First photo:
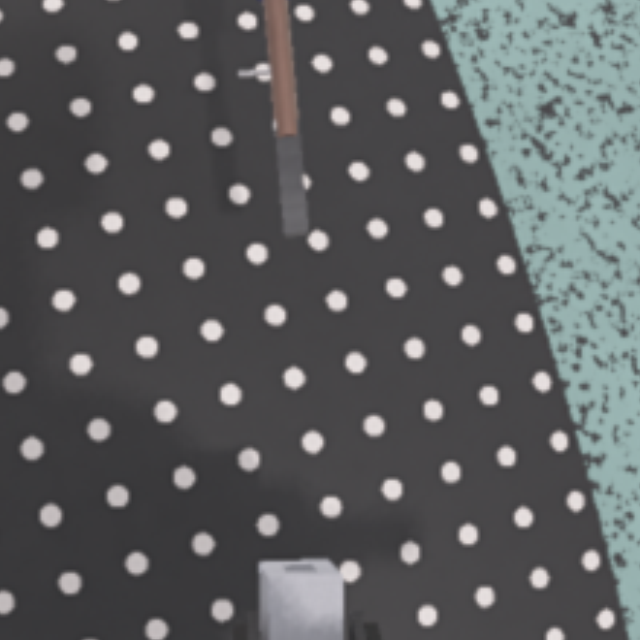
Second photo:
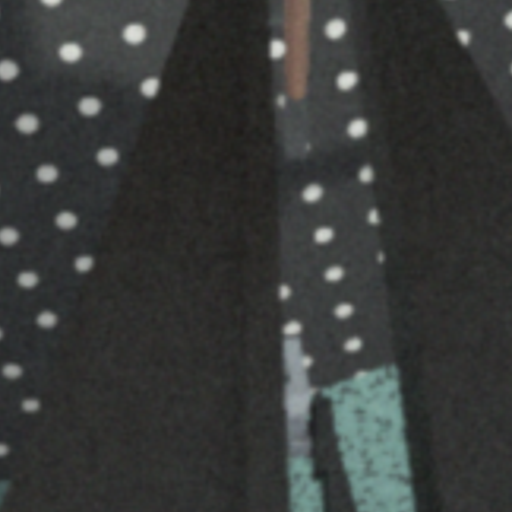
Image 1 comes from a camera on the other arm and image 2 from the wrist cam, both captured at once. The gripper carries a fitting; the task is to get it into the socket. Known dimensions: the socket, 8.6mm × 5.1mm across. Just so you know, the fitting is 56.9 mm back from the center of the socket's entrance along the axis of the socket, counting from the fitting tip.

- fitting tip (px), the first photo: (296, 234)
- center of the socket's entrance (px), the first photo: (299, 568)
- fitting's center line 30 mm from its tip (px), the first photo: (281, 70)
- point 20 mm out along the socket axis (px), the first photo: (296, 447)
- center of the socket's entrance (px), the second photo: (276, 367)
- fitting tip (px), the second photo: (294, 145)
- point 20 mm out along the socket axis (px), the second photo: (281, 311)
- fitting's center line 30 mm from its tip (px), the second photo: (296, 21)
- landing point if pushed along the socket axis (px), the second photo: (278, 330)
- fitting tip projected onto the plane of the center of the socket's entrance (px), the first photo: (303, 558)

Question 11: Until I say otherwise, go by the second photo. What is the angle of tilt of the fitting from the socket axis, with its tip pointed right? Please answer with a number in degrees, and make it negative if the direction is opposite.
3

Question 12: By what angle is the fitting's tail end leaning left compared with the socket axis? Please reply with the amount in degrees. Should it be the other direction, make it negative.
3

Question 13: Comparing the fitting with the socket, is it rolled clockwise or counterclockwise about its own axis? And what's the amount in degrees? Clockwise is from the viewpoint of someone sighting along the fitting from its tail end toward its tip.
clockwise, 7°

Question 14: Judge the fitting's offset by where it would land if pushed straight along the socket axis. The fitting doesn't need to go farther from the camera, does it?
No, it doesn't.

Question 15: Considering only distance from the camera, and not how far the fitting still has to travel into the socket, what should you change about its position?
Move it closer to the camera

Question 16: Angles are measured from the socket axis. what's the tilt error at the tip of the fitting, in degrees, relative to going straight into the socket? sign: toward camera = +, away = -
-3°

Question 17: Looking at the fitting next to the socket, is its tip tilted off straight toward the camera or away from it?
Its tip is tilted off away from the camera.

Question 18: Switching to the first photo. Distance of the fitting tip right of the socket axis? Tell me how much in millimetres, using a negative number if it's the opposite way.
1

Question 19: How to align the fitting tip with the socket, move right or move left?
left
